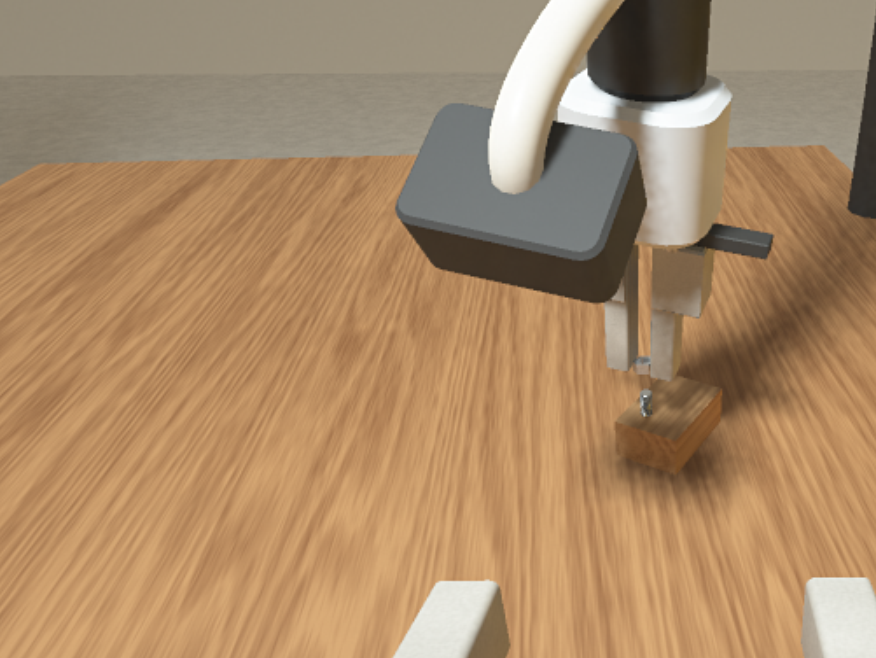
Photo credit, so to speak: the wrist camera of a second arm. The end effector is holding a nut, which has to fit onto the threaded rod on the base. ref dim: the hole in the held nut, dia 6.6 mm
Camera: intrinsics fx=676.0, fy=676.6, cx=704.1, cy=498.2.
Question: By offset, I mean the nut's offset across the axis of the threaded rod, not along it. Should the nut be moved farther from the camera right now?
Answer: No
